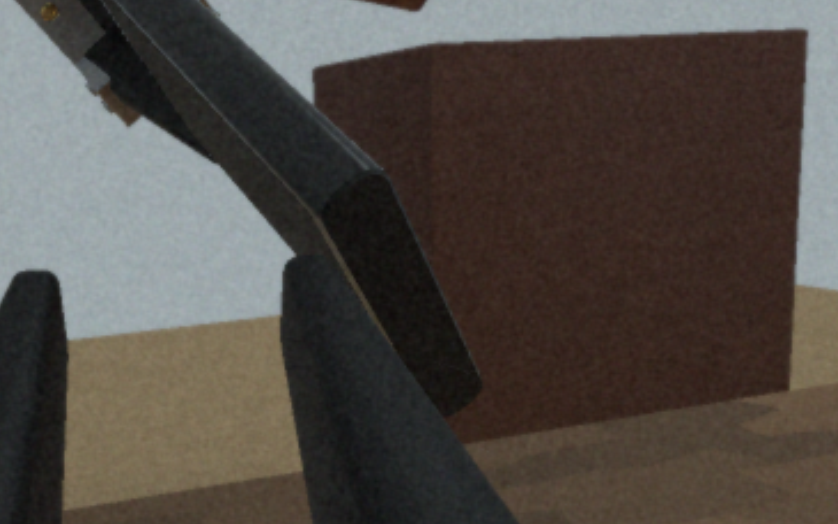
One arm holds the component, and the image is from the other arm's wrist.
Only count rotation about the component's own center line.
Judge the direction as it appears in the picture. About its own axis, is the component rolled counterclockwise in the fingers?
no
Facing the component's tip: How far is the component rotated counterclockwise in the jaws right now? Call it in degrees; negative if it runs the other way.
-5
